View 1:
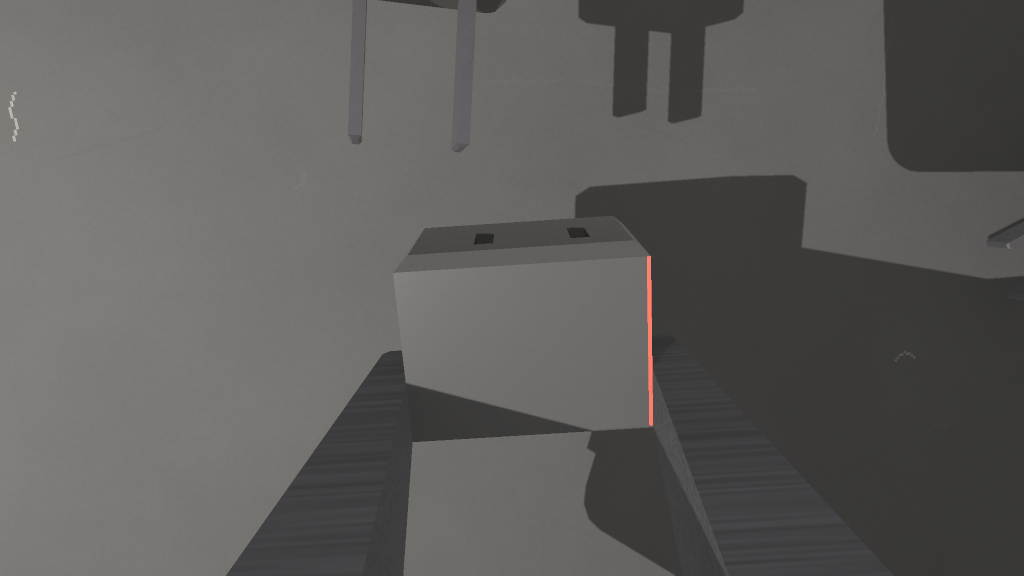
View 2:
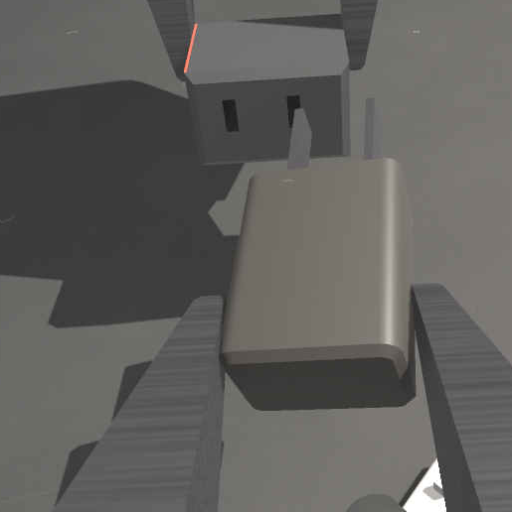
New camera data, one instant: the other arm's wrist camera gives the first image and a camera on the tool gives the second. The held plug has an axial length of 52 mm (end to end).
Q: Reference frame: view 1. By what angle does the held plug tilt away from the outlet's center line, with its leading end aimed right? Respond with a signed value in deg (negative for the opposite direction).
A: -8
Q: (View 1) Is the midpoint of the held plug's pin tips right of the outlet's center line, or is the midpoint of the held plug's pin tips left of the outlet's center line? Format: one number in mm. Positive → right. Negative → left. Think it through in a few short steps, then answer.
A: Leading end at (408,145), outlet at (531,235)
Gap along the axis ≈ 13.4 mm
Pushed straight in, it lands at (419,252)
Its miss has a component of 112.5 px left
Scale that way ≈ 7.61 px/mm
Offset = 112.5 / 7.61 = 14.8 mm
Answer: -14.8
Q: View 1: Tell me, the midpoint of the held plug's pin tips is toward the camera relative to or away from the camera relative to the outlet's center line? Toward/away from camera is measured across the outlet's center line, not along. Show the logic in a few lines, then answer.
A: View 1: leading end at (408,145), outlet at (531,235)
View 2: leading end at (338,115), outlet at (262,114)
Let g be the gap along the axis, d the offset away from view 1's camera, and s the offset to the right in view 1
s ≈ -14.8 mm
In view 1 it looks 11.8 mm out along the axis: 0.98 g + 0.2 d + 0.02 s = 11.8
In view 2 it looks -0.4 mm out along the axis: 0.5 g + 0.85 d + 0.16 s = -0.4
Solving: g = 13.5 mm, d = -5.6 mm
Answer: Toward
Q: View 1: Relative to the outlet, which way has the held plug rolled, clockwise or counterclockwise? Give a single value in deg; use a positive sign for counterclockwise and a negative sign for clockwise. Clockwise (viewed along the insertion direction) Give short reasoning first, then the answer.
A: Across its leading end, its midline runs from (348,140) to (466,150)
Matched to the outlet, that would run from (350,142) to (466,148)
So it's rolled about 11° counterclockwise
Answer: 11
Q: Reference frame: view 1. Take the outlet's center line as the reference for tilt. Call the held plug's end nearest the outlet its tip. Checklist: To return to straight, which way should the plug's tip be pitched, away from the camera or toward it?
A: The tip should be pitched 11° away from the camera.
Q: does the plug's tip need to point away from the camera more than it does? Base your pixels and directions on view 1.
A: yes
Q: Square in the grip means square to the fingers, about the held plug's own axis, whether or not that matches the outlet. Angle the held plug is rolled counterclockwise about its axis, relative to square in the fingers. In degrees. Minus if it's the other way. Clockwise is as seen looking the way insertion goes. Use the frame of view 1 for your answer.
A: 12
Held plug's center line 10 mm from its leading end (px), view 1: (411,62)
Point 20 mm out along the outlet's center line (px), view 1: (521,82)
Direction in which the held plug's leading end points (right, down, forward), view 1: [-0.05, 1.00, 0.07]
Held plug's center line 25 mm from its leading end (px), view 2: (329,224)
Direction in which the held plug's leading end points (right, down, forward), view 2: [0.09, -0.78, 0.62]
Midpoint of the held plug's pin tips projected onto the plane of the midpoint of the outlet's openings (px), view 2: (333,79)
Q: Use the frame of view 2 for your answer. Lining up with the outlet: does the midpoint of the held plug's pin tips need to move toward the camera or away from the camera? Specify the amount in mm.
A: 6.9 mm away
